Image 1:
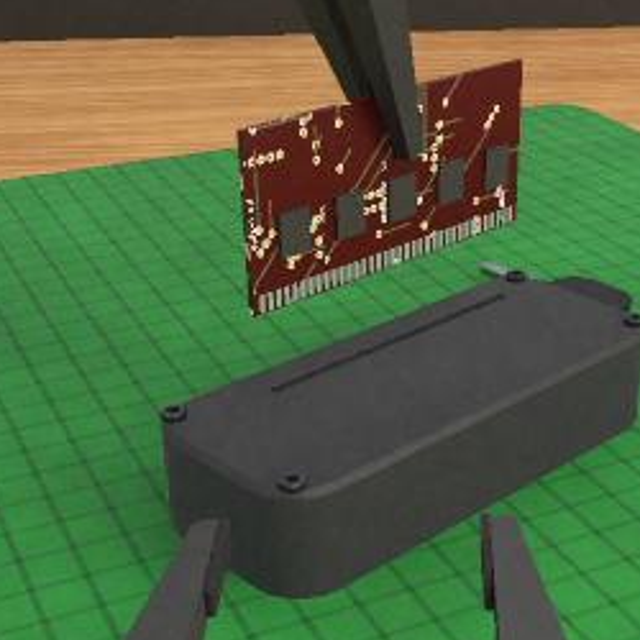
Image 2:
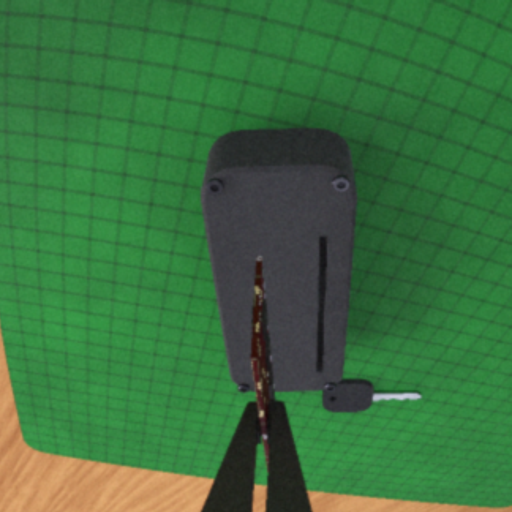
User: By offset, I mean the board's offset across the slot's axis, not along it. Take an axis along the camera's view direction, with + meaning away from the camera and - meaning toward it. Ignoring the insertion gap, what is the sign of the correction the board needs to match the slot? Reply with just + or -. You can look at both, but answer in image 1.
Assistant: +
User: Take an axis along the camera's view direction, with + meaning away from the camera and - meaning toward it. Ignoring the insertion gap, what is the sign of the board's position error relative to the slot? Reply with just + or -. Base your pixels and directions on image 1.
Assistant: -
